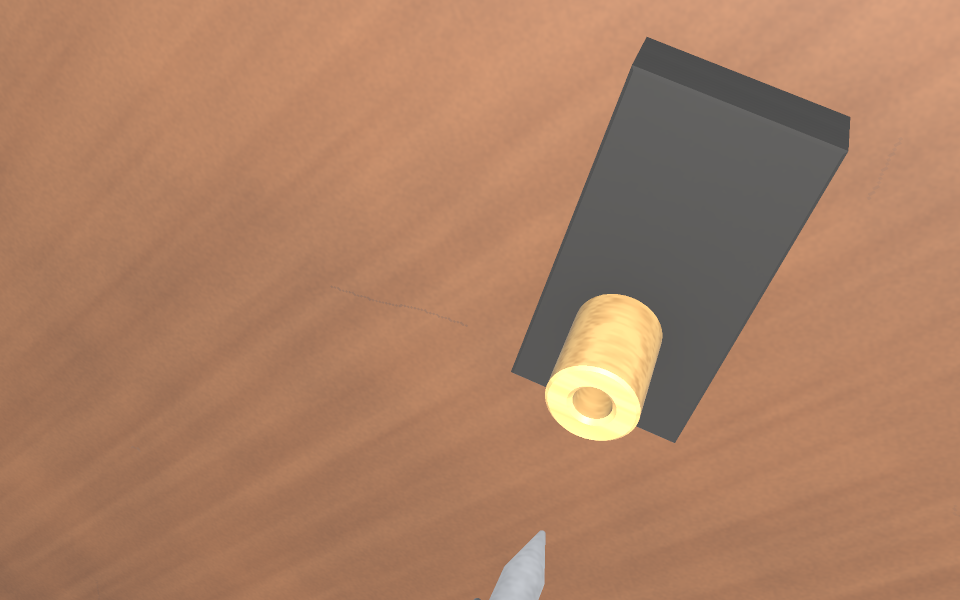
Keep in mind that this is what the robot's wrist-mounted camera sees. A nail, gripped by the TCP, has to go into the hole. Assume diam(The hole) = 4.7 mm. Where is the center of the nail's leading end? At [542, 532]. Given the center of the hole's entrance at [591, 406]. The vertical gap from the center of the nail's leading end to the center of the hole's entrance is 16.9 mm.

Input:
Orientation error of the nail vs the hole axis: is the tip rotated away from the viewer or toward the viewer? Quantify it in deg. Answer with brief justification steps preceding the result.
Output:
If it were straight, the nail would be seen about 51° from end-on
It's seen about 47° from end-on
Its tail end leans 51 - 47 = 4° toward the viewer, so its tip points away from the viewer
Answer: away, 4 deg
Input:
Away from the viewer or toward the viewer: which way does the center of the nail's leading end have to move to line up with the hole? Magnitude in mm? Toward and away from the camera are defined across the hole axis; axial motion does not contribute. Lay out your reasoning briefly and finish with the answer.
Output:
Tip at [542, 532], hole at [591, 406]
Gap along the axis ≈ 16.9 mm
Pushed straight in, it lands at [581, 424]
Its miss has a component of 19.9 px away from the viewer
Scale that way ≈ 6.33 px/mm
Offset = 19.9 / 6.33 = 3.1 mm
Answer: toward, 3.1 mm
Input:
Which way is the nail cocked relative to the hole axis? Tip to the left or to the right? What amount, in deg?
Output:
right, 2 deg
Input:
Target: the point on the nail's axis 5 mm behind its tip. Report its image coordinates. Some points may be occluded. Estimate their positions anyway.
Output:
[527, 567]
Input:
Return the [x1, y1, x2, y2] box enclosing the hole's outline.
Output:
[571, 390, 611, 422]
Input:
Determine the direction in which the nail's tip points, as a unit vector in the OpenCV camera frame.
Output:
[0.34, -0.49, 0.80]
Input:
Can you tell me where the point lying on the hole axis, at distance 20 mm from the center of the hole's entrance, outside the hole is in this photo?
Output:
[544, 538]
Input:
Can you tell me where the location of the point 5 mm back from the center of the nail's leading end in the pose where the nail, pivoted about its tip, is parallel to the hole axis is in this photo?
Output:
[528, 570]
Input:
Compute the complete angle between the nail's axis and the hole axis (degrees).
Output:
5 deg
